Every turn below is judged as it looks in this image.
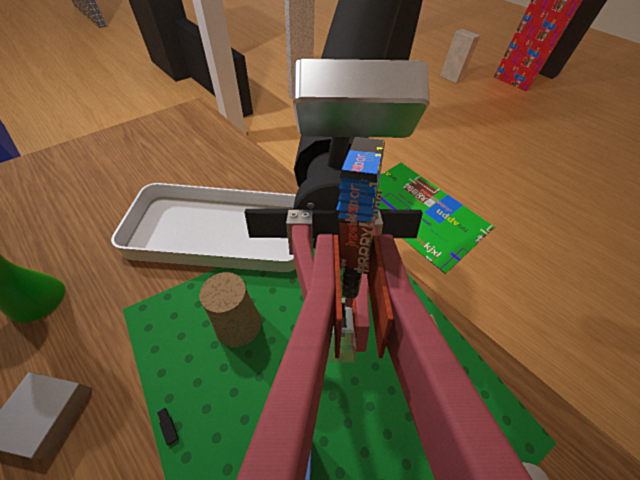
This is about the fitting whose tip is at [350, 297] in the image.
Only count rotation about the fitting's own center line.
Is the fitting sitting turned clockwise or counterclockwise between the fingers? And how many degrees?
14° clockwise
